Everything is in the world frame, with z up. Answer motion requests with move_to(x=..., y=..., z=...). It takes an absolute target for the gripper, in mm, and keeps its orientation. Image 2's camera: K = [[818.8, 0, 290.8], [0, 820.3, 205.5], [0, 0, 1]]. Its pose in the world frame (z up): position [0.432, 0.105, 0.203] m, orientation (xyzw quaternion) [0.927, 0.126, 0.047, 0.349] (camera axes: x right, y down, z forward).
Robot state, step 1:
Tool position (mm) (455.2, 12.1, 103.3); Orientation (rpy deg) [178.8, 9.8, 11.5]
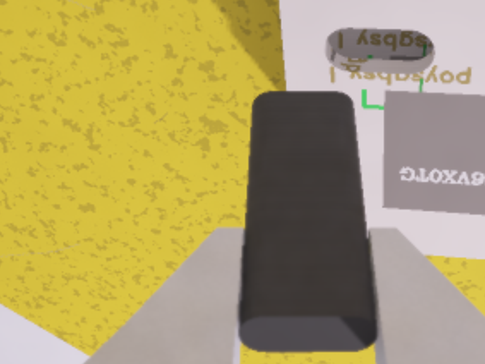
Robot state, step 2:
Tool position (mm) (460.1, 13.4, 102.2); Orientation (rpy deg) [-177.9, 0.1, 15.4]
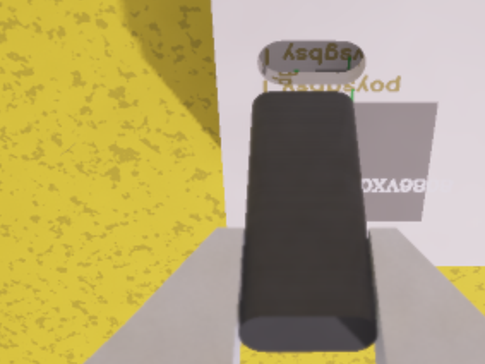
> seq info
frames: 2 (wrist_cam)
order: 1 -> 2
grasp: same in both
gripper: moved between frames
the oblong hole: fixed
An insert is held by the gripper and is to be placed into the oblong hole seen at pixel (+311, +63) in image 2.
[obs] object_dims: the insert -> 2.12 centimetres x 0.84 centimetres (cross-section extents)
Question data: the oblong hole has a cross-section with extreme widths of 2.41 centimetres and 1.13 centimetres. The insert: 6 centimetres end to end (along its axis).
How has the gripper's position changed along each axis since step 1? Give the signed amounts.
(4.9, 1.3, -1.1)
